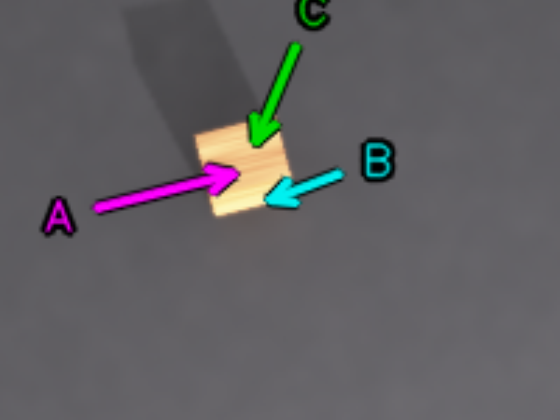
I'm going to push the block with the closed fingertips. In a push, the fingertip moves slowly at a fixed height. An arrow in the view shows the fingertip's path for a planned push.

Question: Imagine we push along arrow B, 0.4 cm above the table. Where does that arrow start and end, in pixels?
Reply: From (338, 174) to (270, 200)

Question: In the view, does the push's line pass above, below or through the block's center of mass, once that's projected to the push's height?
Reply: Below it

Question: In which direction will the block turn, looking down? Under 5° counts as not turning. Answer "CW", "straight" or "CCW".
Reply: CW
